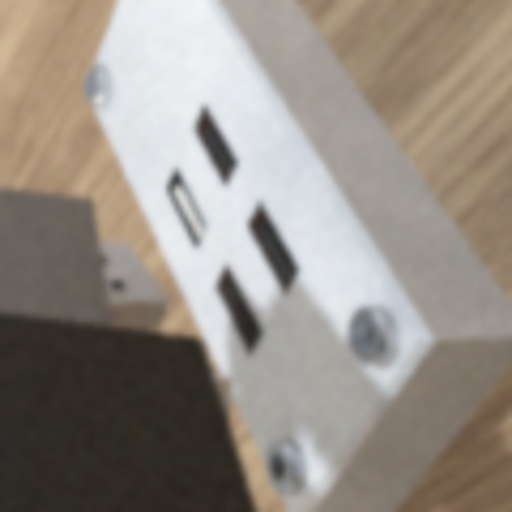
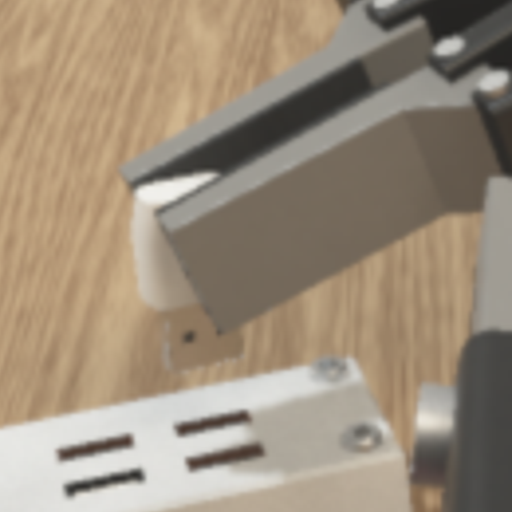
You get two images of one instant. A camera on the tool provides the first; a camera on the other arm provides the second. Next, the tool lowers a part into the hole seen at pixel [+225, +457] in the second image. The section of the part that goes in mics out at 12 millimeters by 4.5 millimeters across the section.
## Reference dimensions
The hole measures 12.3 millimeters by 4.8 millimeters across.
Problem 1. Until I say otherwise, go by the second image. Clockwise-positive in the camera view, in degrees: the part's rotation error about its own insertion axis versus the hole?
-10°
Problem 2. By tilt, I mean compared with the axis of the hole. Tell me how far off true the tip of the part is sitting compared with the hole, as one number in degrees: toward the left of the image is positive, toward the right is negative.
3°
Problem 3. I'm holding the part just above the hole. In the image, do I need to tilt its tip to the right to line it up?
Yes
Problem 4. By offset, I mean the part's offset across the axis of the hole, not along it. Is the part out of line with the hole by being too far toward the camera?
No
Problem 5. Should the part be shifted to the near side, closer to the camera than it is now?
Yes
